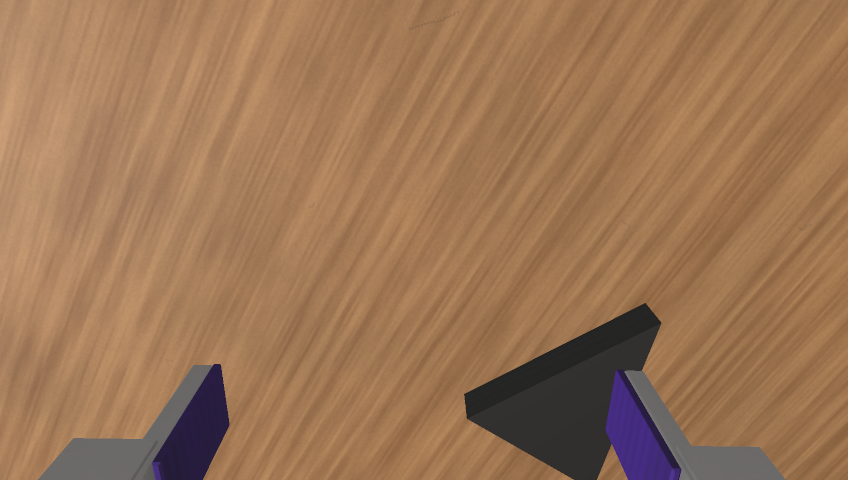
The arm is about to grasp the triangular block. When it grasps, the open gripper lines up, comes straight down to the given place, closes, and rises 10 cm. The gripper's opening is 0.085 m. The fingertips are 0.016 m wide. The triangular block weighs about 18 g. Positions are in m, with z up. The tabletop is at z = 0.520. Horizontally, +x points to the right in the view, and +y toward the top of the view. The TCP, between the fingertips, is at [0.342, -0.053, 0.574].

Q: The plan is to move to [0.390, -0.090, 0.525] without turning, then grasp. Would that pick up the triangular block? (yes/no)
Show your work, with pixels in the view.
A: Open fingertips: [437, 391] and [693, 395]
Their height above the table: 0.005 m
Way in: clear.
The fingers overlap it by 0.007 m from their tips.
Width at the pads: 0.051 m
Once gripped, the pads press on it about 5° from head-on.
Weight: about 18 g
Center of mass: [567, 401], 0.007 m horizontally from the middle of where it's gripped
The pads can hold that.
Answer: yes
